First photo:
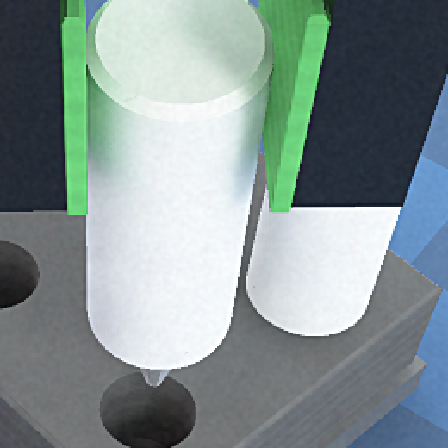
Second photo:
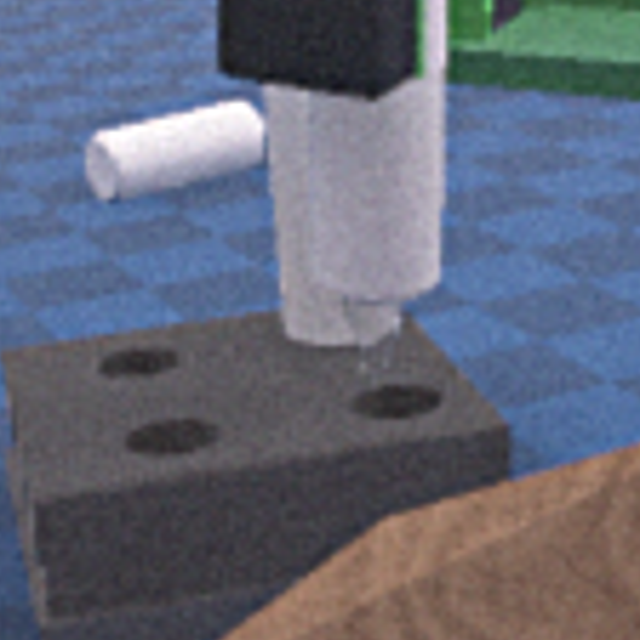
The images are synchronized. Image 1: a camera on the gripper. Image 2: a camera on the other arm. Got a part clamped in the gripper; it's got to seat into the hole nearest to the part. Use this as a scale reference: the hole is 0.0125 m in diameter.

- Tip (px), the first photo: (154, 379)
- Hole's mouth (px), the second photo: (396, 401)
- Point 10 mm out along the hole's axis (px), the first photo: (154, 362)
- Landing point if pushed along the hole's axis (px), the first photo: (152, 389)
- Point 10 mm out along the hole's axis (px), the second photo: (391, 331)
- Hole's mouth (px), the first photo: (148, 410)
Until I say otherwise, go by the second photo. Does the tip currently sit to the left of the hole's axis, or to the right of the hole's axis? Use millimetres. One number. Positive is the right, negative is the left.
-2.7
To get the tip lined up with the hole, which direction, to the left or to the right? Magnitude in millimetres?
2.7 mm right
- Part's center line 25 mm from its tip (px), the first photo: (163, 262)
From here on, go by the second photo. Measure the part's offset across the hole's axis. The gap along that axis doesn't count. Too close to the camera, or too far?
Too far.
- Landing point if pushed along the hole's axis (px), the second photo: (375, 396)
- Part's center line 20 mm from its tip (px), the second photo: (375, 245)
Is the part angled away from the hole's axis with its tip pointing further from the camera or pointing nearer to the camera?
Further
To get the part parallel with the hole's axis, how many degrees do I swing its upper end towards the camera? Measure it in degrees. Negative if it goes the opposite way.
-6
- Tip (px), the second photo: (374, 382)
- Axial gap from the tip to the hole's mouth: 2.0 mm
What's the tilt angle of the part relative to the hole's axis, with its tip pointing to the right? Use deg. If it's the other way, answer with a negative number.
-4
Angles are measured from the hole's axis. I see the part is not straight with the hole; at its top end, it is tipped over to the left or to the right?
It is tipped to the right.
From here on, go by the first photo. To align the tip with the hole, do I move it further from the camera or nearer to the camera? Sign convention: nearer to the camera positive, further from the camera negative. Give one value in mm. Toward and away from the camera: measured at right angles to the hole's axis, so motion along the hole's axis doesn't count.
3.5
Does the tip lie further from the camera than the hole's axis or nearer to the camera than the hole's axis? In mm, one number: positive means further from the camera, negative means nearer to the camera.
3.5
